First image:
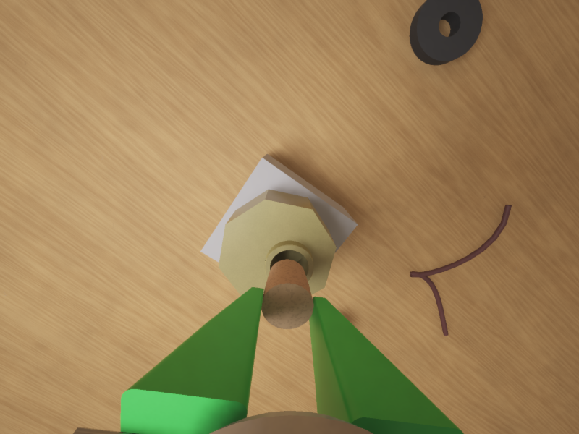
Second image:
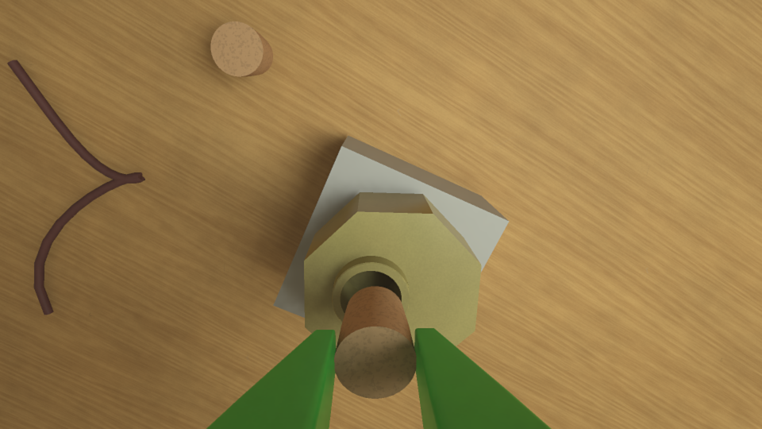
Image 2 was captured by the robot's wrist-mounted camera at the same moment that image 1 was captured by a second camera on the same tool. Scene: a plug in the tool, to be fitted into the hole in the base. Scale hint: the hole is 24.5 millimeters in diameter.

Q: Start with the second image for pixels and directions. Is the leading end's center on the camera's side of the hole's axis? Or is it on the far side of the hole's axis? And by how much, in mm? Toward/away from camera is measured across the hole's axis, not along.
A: 0 mm

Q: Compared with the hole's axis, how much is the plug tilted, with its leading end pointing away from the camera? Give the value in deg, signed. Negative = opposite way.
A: -1
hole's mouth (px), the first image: (289, 268)
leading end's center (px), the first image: (287, 276)
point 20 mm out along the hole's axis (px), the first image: (289, 284)
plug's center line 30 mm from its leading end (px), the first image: (287, 305)
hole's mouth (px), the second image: (370, 299)
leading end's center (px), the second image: (374, 312)
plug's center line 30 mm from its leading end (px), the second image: (375, 361)
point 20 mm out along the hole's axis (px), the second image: (370, 325)
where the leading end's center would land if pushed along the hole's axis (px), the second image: (374, 299)
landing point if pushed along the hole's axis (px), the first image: (286, 267)
